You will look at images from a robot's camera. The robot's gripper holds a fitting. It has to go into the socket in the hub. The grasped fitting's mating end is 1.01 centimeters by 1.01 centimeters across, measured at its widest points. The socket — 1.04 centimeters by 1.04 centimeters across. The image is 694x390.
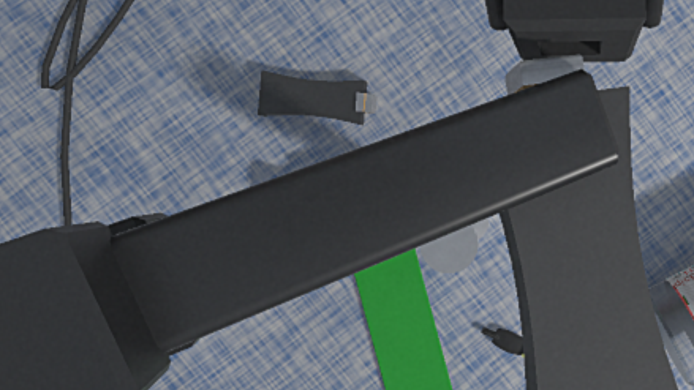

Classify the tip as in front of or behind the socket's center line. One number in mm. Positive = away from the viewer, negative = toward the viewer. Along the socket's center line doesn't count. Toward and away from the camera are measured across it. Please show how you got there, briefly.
Tip at [541, 64], socket at [570, 48]
Gap along the axis ≈ 3.8 mm
Pushed straight in, it lands at [541, 40]
Its miss has a component of 8.2 px toward the viewer
Scale that way ≈ 1.39 px/mm
Offset = 8.2 / 1.39 = 5.9 mm
Answer: -5.9

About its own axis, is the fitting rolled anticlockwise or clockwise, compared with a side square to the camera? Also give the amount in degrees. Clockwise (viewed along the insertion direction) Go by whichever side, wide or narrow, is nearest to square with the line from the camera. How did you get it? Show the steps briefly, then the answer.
Across its tip, its midline runs from [512, 68] to [569, 61]
Square to the camera, that would run from [511, 69] to [571, 59]
So it's rolled about 18° clockwise
Answer: clockwise, 18°

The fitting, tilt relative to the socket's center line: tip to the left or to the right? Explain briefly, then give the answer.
Tip at [541, 64]
50 mm back along its center line: [597, 372]
If it were straight, that would be at [547, 379]
The difference has a component of 50.2 px to the right
At about 6.3 px/mm, that's 50.2 / 6.3 = 8.0 mm
Its tail end leans asin(8.0 / 50) = 9° that way, so its tip points to the left
Answer: left

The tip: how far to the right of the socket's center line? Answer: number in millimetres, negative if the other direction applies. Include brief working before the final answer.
Tip at [541, 64], socket at [570, 48]
Gap along the axis ≈ 3.8 mm
Pushed straight in, it lands at [541, 40]
Its miss has a component of 28.9 px to the left
Scale that way ≈ 6.09 px/mm
Offset = 28.9 / 6.09 = 4.7 mm
Answer: -4.7

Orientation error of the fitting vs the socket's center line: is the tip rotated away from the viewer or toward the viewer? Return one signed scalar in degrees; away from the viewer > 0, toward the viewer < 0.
-1

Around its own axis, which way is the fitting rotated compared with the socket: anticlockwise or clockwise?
clockwise

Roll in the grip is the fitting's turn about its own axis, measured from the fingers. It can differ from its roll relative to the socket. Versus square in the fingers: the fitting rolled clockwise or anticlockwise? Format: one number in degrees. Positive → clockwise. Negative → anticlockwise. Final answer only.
0
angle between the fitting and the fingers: 78°
